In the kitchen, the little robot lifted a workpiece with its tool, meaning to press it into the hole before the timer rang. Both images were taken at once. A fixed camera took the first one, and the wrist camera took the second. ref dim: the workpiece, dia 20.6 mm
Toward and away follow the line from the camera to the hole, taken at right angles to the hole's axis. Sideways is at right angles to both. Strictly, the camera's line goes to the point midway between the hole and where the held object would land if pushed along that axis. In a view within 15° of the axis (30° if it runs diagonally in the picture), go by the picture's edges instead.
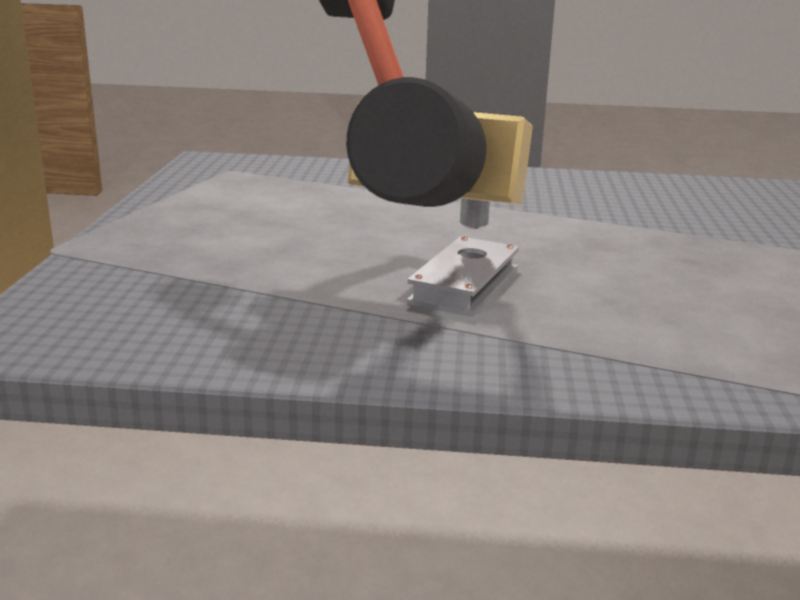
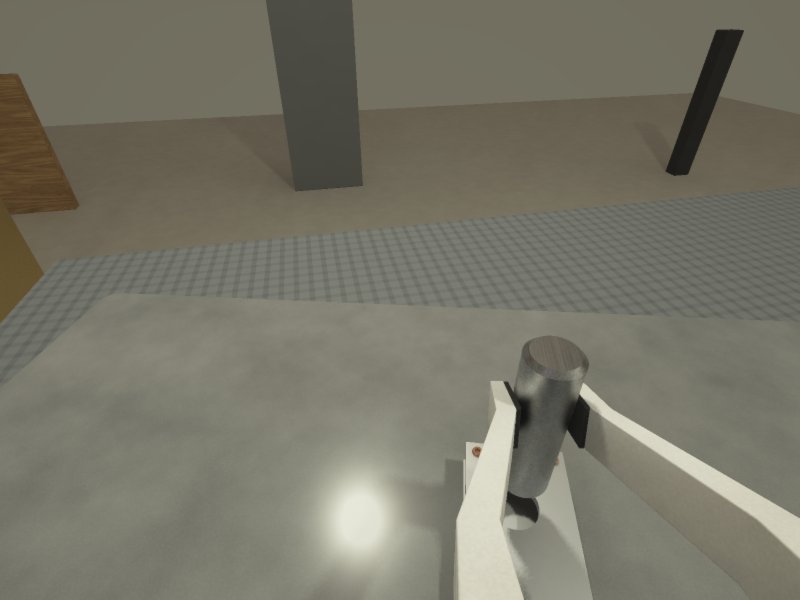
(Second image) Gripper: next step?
It's lined up and straight, so guide it straight in.
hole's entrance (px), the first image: (472, 253)
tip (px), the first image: (473, 225)
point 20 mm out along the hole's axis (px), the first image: (473, 226)
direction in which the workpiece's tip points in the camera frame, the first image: [-0.02, 0.92, 0.40]
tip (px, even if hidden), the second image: (521, 476)
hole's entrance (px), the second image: (514, 504)
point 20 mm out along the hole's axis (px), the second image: (521, 478)
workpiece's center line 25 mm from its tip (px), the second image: (532, 438)
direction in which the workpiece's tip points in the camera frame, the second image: [0.01, 0.81, 0.58]
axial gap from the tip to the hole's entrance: 21 mm
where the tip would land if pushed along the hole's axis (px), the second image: (514, 504)
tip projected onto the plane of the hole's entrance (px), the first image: (472, 253)
